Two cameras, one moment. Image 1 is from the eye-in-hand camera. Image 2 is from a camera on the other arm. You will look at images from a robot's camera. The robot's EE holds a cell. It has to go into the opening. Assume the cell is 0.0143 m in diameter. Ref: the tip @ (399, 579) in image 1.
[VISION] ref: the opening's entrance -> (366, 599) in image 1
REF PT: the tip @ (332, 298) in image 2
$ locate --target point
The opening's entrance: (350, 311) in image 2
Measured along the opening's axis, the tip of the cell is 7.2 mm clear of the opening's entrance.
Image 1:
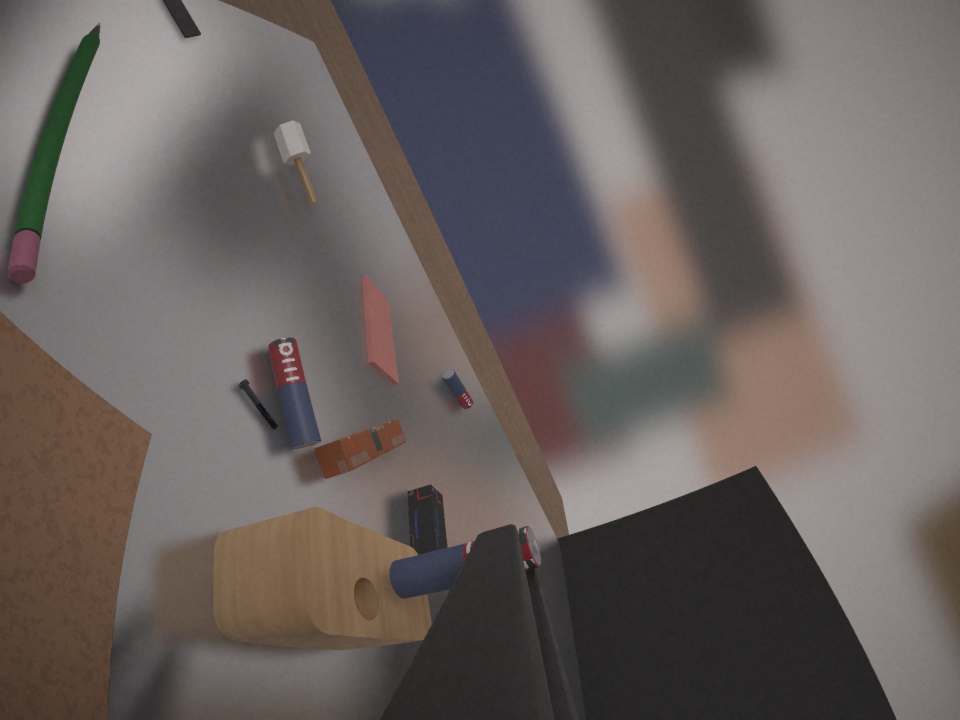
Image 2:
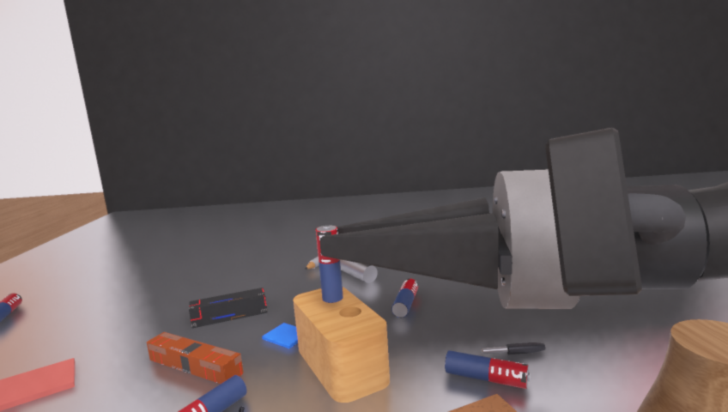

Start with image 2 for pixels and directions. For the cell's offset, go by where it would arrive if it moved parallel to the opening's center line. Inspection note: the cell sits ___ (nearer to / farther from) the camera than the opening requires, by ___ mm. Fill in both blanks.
Farther from, 7.8 mm
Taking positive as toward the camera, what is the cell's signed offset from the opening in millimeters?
-7.8 mm
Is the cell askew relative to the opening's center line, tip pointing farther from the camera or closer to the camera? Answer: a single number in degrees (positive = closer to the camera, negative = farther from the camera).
0
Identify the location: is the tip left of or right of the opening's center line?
Left
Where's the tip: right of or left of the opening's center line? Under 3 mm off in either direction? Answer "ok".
Left
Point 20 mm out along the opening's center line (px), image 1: (418, 589)
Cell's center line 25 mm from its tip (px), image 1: (463, 565)
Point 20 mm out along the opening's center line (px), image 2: (348, 284)
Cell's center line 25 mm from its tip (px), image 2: (329, 264)
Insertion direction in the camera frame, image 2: [0.07, 0.97, 0.23]
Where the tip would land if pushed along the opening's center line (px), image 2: (333, 308)
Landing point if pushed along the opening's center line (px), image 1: (382, 583)
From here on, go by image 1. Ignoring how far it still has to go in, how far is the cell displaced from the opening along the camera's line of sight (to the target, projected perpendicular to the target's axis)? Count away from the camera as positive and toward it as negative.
+12.6 mm
